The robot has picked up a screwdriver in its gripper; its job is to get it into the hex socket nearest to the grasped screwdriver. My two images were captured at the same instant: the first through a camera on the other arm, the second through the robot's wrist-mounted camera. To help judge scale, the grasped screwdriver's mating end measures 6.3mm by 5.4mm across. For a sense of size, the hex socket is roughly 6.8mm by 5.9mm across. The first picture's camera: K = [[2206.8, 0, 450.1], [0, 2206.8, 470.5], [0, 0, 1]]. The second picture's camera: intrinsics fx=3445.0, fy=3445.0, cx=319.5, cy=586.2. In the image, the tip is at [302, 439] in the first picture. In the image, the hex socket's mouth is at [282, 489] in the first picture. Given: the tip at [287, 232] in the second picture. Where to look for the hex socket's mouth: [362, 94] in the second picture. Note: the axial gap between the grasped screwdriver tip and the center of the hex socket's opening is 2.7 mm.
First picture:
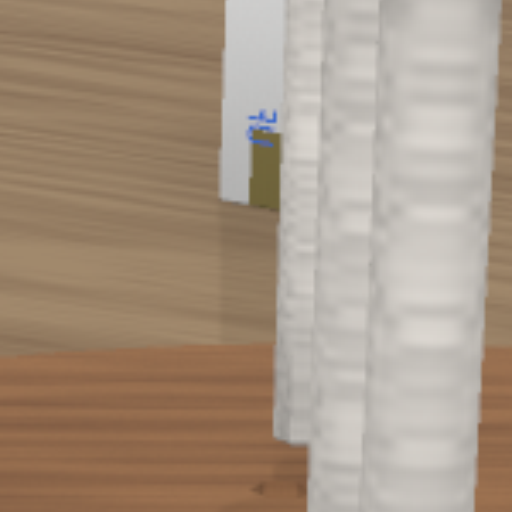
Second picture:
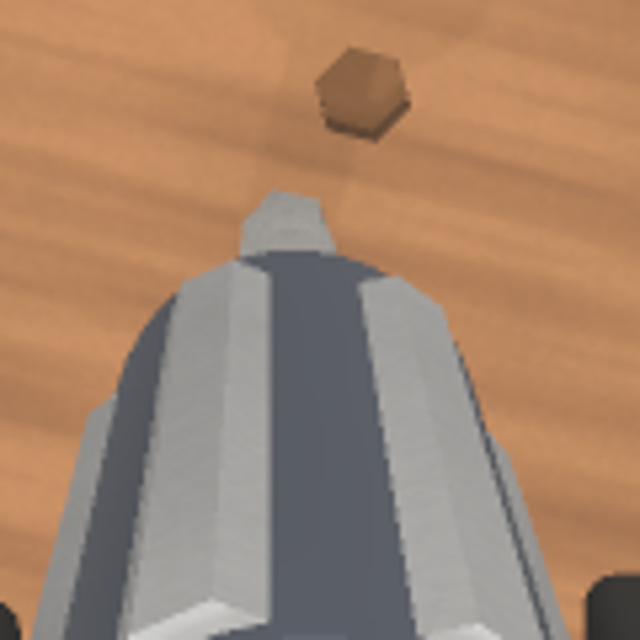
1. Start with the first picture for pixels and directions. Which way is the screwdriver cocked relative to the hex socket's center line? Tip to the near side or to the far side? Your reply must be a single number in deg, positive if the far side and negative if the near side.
0
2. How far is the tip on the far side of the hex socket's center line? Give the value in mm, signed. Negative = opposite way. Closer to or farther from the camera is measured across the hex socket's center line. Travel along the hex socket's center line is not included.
10.3
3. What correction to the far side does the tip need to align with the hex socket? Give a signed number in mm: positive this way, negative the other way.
-10.3
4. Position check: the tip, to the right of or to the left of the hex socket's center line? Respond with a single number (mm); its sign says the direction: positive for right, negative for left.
1.9
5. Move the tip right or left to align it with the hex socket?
left
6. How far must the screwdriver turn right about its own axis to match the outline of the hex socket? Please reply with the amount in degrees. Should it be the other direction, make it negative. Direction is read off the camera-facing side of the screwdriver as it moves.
-2
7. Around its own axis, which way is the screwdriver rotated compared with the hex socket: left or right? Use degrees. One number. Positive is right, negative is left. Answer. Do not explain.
2
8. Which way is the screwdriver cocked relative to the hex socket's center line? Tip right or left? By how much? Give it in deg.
0 deg
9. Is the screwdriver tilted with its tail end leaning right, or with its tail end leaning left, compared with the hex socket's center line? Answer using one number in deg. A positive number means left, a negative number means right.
0
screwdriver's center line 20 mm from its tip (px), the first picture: [308, 255]
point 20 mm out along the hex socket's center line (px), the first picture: [287, 299]
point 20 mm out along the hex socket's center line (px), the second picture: [371, 127]
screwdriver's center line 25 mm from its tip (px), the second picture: [289, 290]
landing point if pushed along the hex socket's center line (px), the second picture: [286, 227]
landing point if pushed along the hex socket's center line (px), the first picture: [301, 463]
